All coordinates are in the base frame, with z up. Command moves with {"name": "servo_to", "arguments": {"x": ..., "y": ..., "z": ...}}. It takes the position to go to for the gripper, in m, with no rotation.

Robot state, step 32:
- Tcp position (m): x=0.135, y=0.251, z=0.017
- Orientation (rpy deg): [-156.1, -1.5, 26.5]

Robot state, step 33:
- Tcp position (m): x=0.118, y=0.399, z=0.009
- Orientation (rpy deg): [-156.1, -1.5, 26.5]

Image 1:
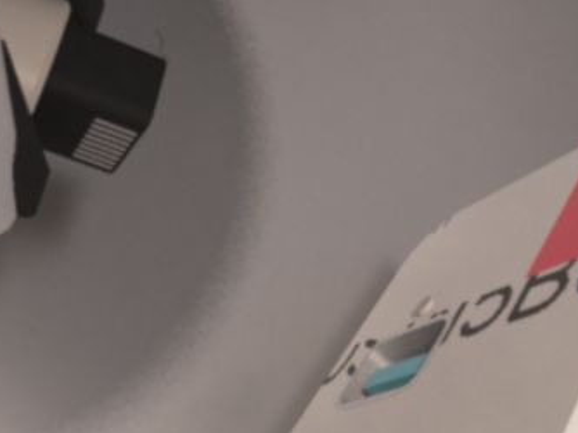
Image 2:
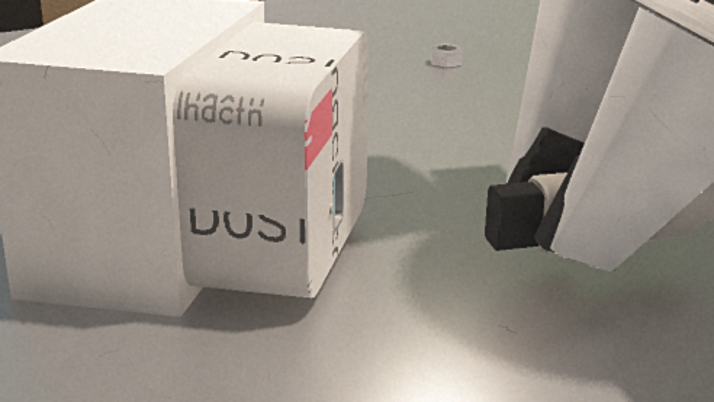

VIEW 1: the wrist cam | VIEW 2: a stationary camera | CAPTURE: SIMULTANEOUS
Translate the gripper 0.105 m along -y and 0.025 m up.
{"name": "servo_to", "arguments": {"x": 0.118, "y": 0.294, "z": 0.034}}
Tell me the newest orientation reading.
[-156.1, -1.5, 26.5]
